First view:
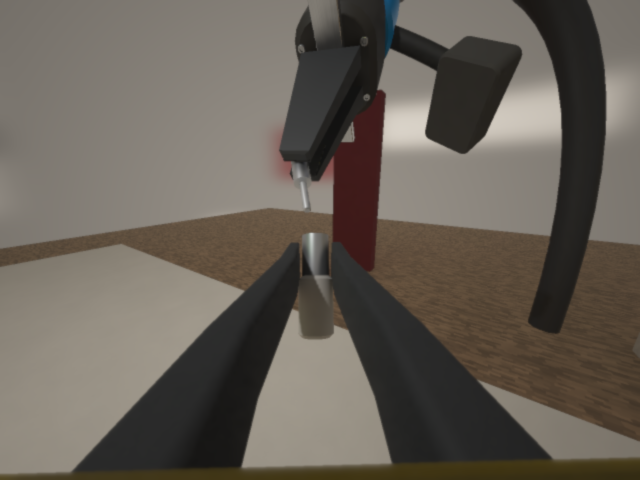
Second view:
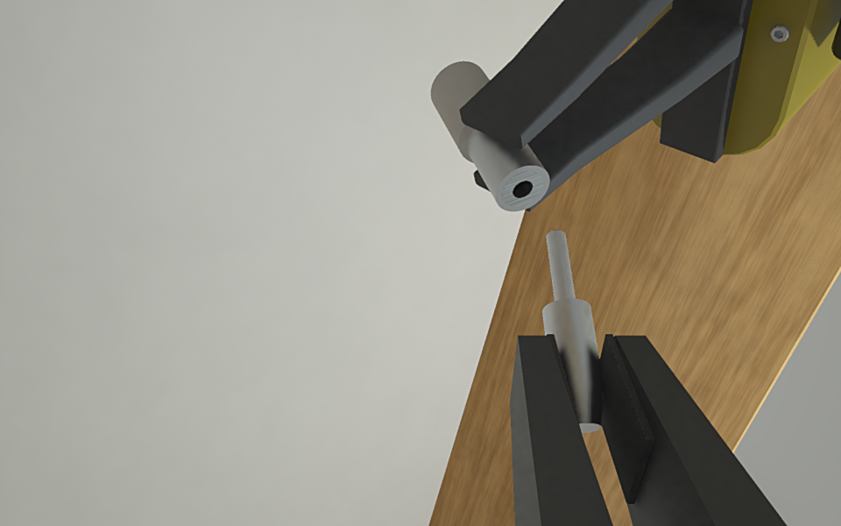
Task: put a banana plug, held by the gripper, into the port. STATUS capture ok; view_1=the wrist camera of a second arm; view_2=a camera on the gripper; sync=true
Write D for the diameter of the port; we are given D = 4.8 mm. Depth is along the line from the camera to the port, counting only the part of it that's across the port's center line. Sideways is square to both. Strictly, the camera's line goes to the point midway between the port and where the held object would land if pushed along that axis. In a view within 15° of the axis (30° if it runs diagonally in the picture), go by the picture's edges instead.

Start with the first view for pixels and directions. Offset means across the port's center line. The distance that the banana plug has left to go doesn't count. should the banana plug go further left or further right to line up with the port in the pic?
further right
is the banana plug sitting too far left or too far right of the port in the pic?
too far left
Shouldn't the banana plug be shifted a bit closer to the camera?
No
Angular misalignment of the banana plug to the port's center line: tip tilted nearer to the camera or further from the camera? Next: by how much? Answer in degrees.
nearer, 19°
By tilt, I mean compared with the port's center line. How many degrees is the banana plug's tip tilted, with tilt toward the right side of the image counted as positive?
8°
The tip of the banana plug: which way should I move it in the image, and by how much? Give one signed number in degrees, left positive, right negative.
8°
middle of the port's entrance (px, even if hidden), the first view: (315, 235)
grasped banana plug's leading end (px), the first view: (307, 210)
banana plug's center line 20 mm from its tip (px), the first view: (302, 180)
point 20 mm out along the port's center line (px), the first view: (315, 196)
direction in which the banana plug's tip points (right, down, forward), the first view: [0.15, 0.85, -0.50]
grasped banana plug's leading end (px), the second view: (555, 233)
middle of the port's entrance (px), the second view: (522, 189)
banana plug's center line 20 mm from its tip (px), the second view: (567, 318)
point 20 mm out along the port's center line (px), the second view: (562, 251)
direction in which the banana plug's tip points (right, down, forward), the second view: [0.00, -0.85, 0.53]
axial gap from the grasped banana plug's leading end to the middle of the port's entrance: 12 mm
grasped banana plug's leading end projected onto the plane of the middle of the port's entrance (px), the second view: (532, 198)
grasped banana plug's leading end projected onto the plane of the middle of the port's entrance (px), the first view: (307, 235)
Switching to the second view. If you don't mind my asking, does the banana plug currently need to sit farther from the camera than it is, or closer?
closer
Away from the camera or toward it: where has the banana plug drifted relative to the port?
Away from it
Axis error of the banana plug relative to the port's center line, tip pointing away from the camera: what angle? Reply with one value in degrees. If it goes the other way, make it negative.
-2
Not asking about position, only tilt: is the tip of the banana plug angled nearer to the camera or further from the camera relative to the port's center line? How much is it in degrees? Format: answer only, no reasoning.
nearer, 2°
